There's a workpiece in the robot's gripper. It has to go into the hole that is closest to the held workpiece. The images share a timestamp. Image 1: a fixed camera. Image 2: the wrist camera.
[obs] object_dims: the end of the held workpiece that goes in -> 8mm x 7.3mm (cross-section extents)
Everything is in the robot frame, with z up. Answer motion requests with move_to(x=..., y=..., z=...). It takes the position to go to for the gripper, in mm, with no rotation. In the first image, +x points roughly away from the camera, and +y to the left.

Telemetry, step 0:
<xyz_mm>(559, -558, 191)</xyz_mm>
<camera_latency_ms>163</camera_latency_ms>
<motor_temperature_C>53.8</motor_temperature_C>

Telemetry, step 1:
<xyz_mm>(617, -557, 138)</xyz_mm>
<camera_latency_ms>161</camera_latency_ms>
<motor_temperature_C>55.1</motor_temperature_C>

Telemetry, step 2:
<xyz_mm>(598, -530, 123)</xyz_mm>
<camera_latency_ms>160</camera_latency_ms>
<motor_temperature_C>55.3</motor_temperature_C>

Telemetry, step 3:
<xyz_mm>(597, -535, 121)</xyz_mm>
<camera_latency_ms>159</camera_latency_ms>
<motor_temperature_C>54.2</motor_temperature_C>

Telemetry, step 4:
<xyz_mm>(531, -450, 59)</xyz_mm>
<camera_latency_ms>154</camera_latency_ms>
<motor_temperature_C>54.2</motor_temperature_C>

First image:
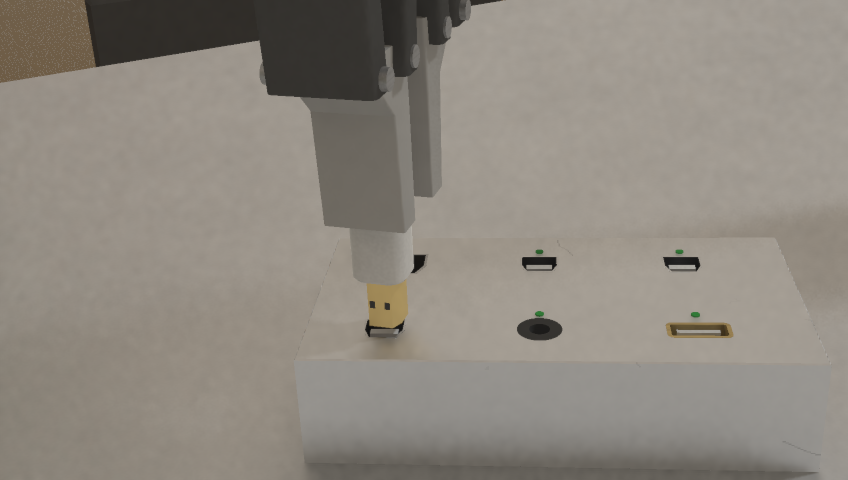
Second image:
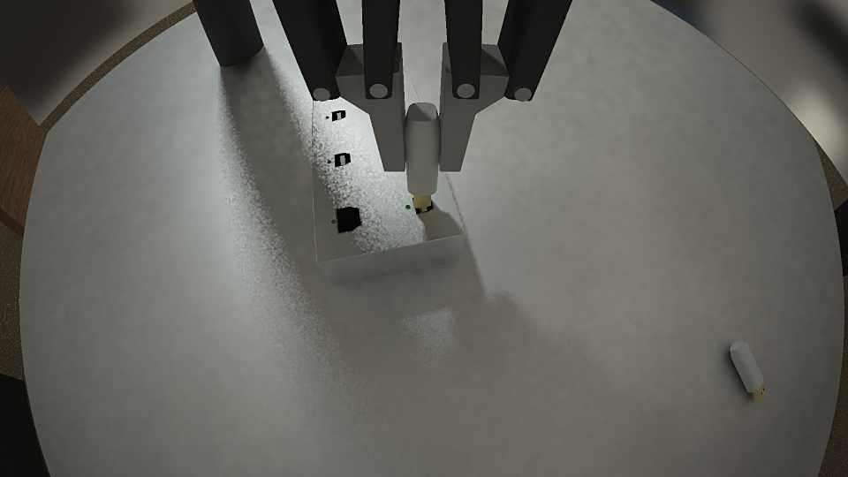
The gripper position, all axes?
(531, -450, 59)
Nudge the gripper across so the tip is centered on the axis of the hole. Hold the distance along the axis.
move_to(x=531, y=-449, z=59)
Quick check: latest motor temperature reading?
54.2 C
